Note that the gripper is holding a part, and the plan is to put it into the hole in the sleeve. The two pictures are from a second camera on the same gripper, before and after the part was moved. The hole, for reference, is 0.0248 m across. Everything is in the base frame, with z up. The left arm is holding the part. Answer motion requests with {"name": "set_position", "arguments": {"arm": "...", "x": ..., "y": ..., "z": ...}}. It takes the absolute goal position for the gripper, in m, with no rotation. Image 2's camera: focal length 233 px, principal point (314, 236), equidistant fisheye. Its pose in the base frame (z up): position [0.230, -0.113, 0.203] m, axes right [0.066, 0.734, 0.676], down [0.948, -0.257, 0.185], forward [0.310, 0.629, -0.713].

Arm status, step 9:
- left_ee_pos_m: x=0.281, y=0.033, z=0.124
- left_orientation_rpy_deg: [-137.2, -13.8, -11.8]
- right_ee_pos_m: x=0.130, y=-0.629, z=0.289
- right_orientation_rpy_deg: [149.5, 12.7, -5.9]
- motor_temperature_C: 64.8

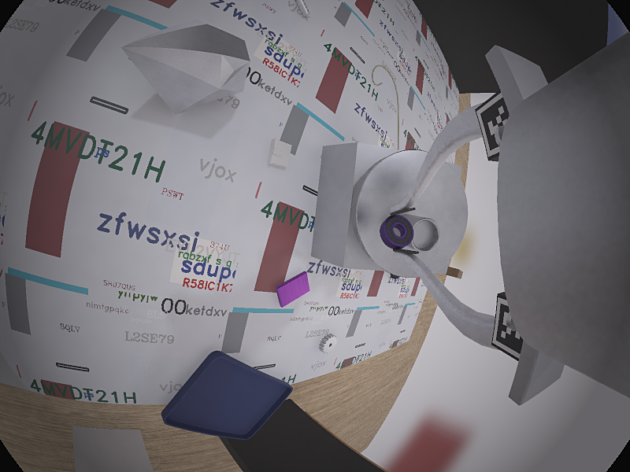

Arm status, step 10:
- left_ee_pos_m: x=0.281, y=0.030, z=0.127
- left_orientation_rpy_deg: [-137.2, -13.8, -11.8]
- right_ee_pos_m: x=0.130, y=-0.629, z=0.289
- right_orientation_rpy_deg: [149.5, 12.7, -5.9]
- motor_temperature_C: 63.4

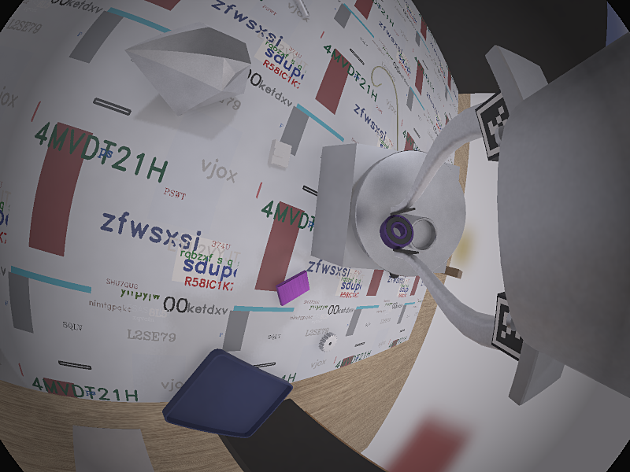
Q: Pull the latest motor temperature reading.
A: 63.4 C

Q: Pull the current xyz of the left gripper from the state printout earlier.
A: x=0.281, y=0.030, z=0.127

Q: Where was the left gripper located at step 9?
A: x=0.281, y=0.033, z=0.124
